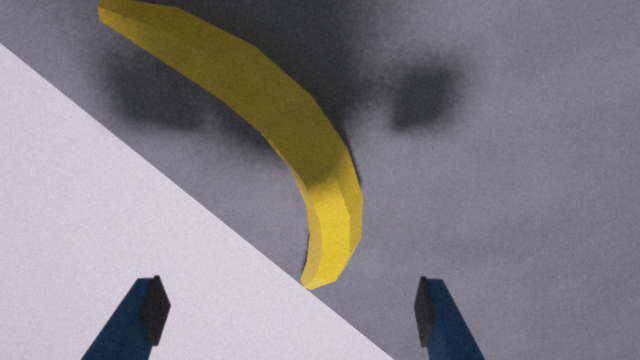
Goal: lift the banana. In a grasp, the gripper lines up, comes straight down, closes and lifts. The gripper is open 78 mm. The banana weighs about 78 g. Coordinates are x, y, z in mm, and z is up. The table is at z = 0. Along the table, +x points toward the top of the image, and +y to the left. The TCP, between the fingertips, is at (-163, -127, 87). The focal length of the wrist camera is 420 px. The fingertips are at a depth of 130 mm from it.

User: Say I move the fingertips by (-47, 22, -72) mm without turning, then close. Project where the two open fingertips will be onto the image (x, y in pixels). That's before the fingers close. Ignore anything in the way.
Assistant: (184, 228) and (335, 228)

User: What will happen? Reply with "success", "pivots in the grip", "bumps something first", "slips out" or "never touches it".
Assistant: bumps something first
